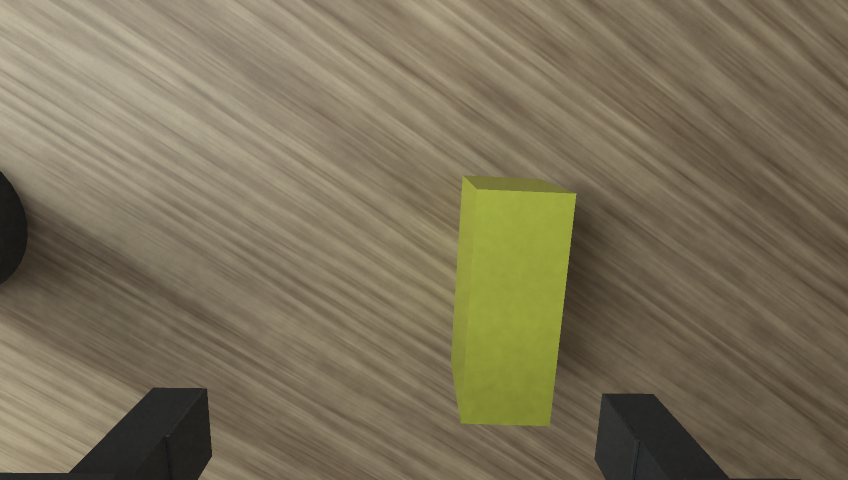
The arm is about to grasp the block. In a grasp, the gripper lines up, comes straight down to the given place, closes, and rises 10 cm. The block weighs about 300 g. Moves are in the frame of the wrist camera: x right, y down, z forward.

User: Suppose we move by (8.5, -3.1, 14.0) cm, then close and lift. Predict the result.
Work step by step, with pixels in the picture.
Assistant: Open fingertips: (480, 268) and (664, 271)
Their height above the table: 2.9 cm
Way in: a finger hits the block at (490, 286).
Answer: A finger hits the block on the way in.

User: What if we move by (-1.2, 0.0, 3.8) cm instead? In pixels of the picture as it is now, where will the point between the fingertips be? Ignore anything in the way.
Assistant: (375, 381)

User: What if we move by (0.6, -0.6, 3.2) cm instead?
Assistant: (428, 369)

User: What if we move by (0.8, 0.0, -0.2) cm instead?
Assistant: (439, 427)

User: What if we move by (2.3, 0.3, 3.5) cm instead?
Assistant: (481, 393)

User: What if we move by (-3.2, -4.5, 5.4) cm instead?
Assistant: (323, 247)
